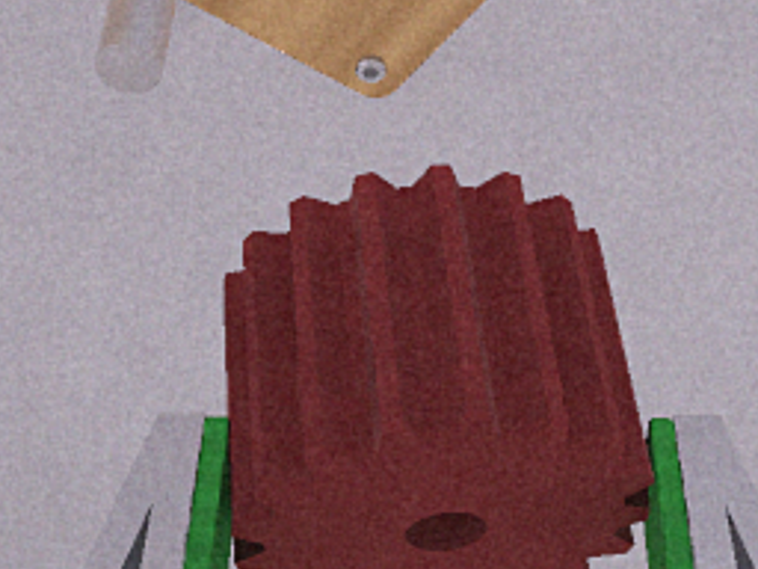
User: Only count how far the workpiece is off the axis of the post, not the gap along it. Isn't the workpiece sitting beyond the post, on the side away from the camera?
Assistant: Yes

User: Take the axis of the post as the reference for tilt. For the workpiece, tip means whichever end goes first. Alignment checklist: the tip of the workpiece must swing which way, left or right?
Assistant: right

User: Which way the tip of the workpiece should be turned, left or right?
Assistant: It should be turned to the right.

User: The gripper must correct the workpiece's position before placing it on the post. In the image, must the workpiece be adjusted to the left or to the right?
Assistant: To the left

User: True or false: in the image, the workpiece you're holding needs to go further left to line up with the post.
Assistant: True

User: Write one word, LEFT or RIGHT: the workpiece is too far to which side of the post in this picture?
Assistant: RIGHT

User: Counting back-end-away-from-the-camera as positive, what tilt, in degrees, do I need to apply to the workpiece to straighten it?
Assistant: -3 degrees

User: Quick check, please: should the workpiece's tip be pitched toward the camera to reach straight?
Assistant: No

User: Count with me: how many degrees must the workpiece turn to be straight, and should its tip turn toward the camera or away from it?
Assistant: 3 degrees, away from the camera.
